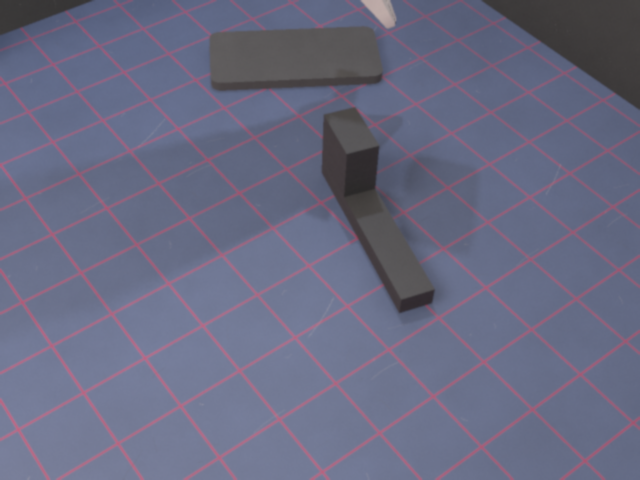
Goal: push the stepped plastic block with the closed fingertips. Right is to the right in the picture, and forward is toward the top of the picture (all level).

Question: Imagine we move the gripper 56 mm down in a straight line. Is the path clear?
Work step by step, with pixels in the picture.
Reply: Path of the gripper's tip: (392, 24) to (386, 79)
Height above the table: 76 mm to 21 mm
Nothing is in the way.
Answer: Yes.
